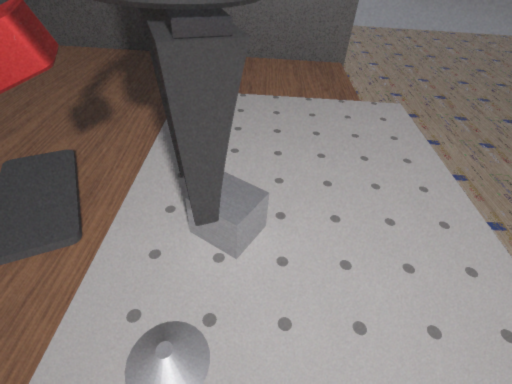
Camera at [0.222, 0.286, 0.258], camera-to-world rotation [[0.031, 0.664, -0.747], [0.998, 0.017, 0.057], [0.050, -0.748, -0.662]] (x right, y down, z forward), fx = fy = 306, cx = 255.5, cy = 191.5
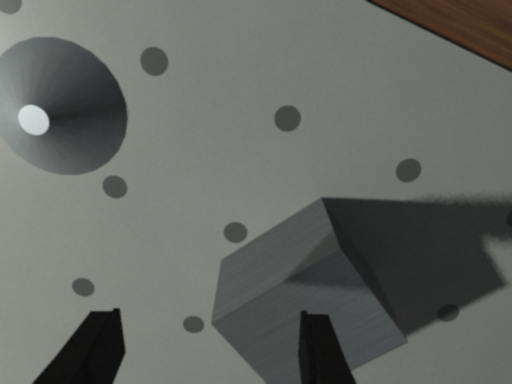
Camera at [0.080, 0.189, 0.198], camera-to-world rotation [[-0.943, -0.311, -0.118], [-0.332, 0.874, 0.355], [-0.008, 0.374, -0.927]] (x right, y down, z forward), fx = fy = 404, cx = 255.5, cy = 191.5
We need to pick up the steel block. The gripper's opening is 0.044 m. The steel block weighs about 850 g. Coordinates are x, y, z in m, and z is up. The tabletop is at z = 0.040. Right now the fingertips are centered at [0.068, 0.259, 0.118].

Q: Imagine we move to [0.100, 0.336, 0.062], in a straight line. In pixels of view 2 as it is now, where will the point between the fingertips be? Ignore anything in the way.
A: [102, 357]

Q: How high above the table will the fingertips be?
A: 0.022 m

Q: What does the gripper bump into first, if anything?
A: Nothing

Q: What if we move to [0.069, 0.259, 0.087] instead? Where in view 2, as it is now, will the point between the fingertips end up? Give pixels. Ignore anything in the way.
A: [218, 264]

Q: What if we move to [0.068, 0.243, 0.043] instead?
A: [242, 174]

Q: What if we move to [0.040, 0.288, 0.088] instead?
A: [272, 357]

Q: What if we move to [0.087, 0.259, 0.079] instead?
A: [169, 235]

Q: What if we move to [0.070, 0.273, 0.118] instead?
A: [185, 368]

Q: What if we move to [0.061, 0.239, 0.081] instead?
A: [263, 211]

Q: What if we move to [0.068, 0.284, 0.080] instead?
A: [201, 311]
